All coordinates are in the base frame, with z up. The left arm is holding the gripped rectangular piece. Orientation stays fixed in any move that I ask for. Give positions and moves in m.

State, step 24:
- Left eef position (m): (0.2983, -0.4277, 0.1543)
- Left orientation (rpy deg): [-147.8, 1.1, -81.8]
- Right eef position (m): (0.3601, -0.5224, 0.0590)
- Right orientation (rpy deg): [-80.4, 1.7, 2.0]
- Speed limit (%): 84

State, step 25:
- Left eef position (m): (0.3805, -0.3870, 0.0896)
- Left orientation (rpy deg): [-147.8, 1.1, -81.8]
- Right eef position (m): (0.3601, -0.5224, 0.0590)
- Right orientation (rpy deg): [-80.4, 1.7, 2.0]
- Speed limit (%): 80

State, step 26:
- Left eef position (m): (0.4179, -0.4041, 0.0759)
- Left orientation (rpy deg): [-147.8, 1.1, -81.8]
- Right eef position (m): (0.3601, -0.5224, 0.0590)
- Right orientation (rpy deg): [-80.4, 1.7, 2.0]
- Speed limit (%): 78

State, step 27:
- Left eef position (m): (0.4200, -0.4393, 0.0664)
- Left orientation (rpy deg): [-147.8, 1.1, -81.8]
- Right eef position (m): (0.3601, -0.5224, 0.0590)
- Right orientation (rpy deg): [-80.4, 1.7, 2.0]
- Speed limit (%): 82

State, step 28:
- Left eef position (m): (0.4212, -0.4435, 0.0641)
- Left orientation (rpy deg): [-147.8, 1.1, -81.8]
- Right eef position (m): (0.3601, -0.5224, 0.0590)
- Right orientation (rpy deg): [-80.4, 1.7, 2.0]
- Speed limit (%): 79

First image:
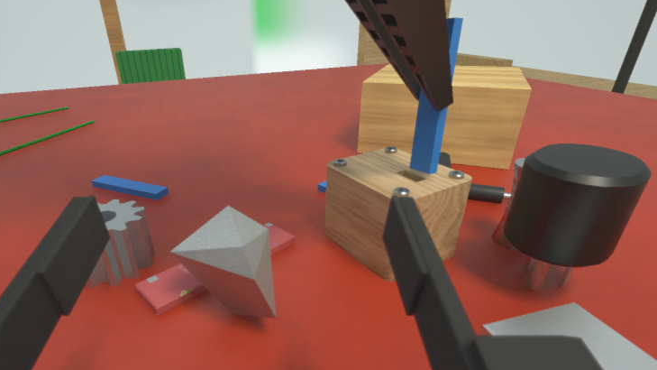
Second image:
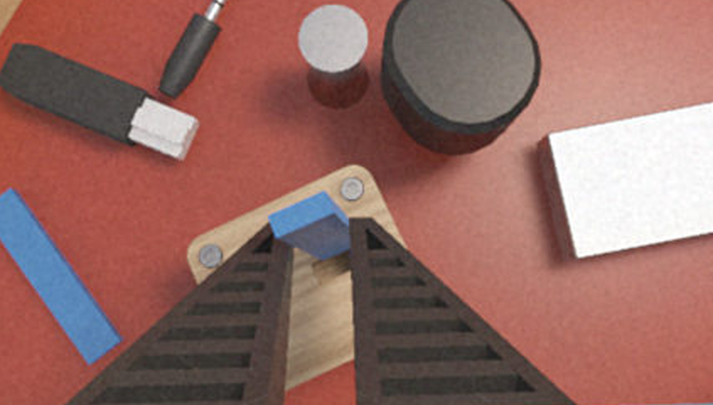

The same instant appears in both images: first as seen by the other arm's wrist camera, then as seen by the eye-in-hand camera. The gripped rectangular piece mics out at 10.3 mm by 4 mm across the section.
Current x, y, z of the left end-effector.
(0.4212, -0.4435, 0.0641)
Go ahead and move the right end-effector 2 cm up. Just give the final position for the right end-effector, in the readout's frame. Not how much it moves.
(0.3601, -0.5224, 0.0790)
